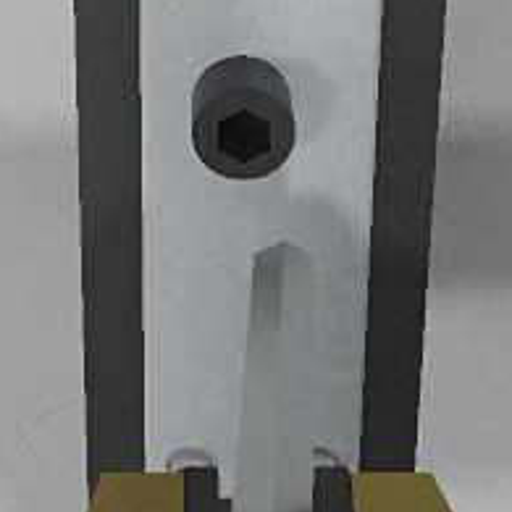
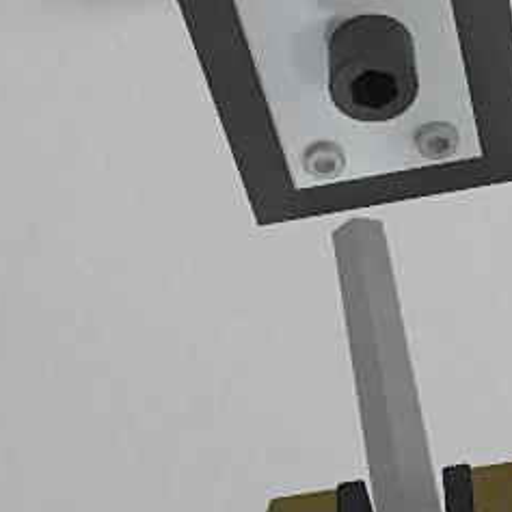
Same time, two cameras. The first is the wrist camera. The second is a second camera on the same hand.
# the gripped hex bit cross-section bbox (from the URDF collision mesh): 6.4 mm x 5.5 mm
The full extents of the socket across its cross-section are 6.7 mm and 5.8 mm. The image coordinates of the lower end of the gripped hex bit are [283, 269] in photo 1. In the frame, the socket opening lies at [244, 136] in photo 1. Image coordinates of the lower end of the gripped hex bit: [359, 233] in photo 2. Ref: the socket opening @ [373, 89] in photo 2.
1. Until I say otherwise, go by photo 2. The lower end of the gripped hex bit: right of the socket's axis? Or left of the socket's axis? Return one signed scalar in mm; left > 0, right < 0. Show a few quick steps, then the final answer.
Leading end at [359, 233], socket at [373, 89]
Gap along the axis ≈ 25.2 mm
Pushed straight in, it lands at [352, 90]
Its miss has a component of 21.5 px left
Scale that way ≈ 7.98 px/mm
Offset = 21.5 / 7.98 = 2.7 mm
=> 2.7
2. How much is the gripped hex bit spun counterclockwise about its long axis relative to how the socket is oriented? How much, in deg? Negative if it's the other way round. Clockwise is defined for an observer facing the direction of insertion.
0
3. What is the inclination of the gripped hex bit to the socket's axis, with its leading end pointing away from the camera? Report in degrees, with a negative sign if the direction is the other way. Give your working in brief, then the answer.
If it were straight, the gripped hex bit would be seen about 44° from end-on
It's seen about 48° from end-on
Its back end leans 48 - 44 = 4° farther from the camera, so its leading end points closer to the camera
=> -4
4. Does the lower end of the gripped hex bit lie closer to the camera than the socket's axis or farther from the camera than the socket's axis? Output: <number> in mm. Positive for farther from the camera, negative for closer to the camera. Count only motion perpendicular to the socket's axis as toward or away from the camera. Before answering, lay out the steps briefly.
Photo 2: leading end at [359, 233], socket at [373, 89]
Photo 1: leading end at [283, 269], socket at [244, 136]
Let g be the gap along the axis, d the offset away from photo 2's camera, and s the offset to the right in photo 2
s ≈ -2.7 mm
In photo 2 it looks 15.4 mm out along the axis: 0.61 g + 0.79 d + 0.01 s = 15.4
In photo 1 it looks 12.4 mm out along the axis: 0.47 g - 0.86 d - 0.22 s = 12.4
Solving: g = 25.2 mm, d = 0.1 mm
=> 0.1
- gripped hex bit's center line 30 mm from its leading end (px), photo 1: [274, 472]
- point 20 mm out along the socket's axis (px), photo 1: [252, 235]
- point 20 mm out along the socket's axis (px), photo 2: [381, 198]
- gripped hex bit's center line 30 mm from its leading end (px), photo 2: [404, 484]
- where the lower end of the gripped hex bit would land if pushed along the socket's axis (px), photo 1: [268, 139]
